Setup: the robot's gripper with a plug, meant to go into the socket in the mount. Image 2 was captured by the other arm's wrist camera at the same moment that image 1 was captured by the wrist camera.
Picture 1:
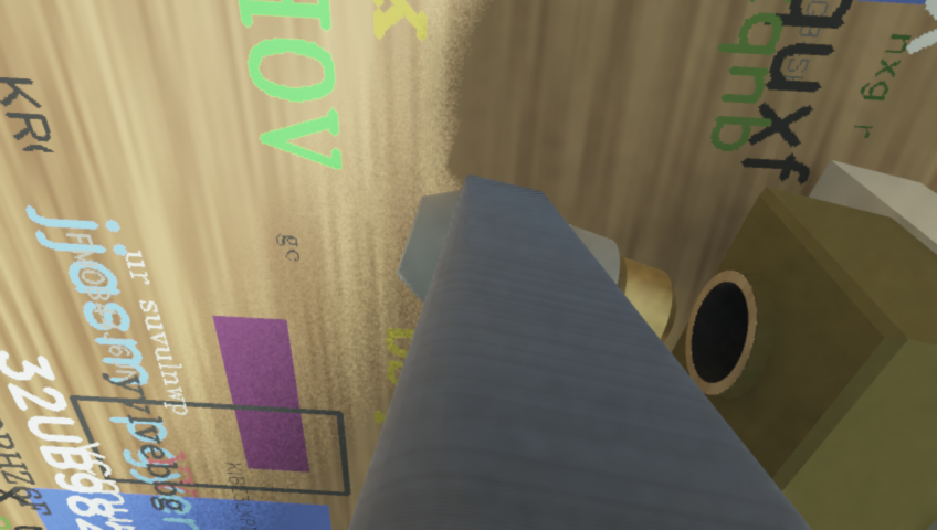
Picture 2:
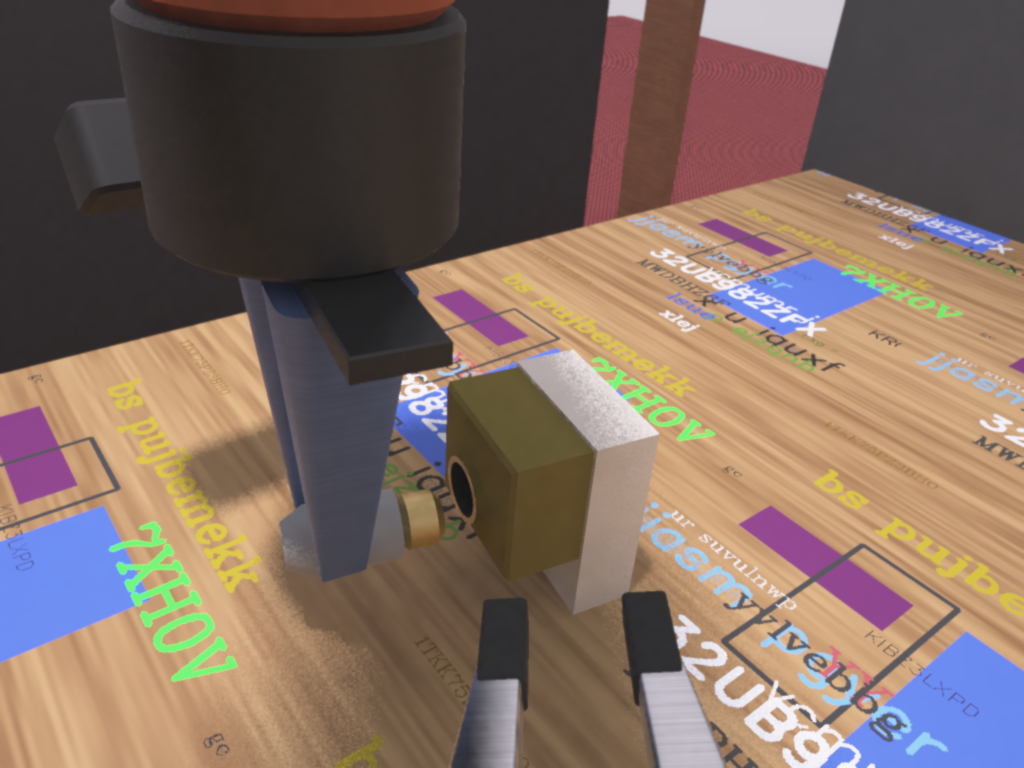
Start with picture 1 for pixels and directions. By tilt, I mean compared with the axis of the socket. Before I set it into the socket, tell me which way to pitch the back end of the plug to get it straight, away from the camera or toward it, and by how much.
Away from the camera by 3°
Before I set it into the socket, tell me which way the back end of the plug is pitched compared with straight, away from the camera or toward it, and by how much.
Toward the camera by 3°
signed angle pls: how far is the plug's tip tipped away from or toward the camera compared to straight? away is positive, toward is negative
+3°
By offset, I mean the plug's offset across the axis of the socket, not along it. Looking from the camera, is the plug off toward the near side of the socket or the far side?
Far side
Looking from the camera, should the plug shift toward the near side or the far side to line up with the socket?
Near side
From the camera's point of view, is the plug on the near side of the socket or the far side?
The far side.
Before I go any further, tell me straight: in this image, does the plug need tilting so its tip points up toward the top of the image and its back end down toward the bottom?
Yes
